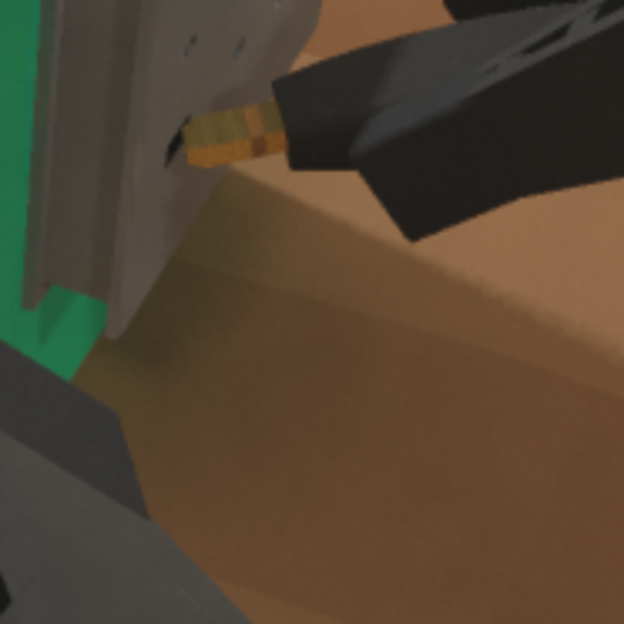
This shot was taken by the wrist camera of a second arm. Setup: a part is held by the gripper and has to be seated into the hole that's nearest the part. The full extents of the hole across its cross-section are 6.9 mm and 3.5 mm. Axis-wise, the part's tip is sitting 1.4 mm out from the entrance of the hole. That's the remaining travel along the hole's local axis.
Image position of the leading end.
(184, 145)

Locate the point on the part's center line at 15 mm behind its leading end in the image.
(316, 118)

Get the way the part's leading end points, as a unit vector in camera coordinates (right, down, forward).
[-0.98, 0.18, 0.12]

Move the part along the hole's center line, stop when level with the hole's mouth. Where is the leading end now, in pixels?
(173, 141)

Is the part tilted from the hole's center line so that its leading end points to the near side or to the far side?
near side

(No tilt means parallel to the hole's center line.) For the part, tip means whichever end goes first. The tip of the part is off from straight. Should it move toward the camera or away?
away

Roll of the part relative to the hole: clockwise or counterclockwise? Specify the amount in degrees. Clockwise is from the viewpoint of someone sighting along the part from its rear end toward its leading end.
Hard to tell from this view: probably between 6° clockwise and 22° counterclockwise. A closer look or another angle would help.

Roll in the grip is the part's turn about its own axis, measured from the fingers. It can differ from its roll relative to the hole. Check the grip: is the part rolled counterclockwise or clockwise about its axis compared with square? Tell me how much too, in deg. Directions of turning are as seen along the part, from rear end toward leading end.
Unclear from this view: somewhere between 6° clockwise and 22° counterclockwise. I'd look again from closer, or from another side.

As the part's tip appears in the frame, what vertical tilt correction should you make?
Tip tilted up

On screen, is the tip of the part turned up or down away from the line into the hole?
down

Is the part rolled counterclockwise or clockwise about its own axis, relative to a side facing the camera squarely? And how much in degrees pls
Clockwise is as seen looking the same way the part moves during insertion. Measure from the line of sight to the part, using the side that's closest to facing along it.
Hard to tell from this view: probably between 15° counterclockwise and 43° counterclockwise. A closer look or another angle would help.
